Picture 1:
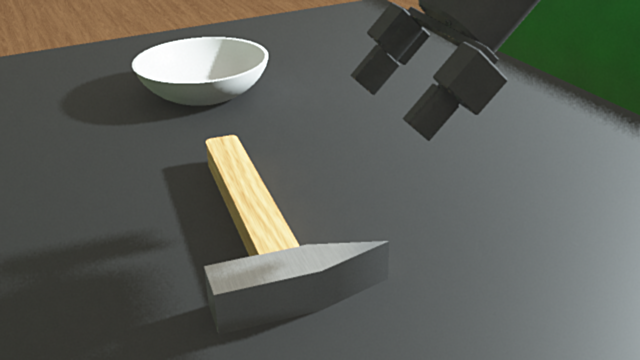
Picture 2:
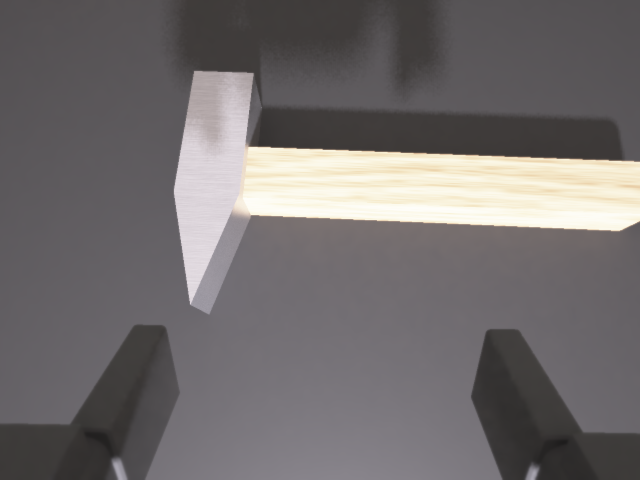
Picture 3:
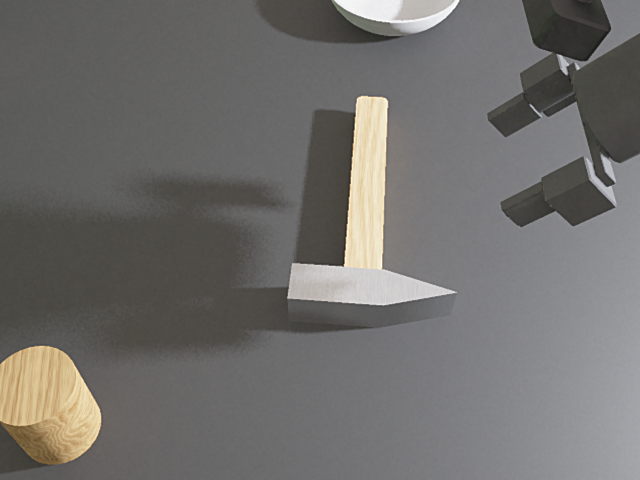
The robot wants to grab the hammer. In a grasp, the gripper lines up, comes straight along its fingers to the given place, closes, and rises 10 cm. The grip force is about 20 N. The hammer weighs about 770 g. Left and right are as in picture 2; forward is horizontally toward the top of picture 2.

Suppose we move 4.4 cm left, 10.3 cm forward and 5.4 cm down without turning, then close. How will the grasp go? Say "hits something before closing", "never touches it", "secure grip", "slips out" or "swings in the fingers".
never touches it
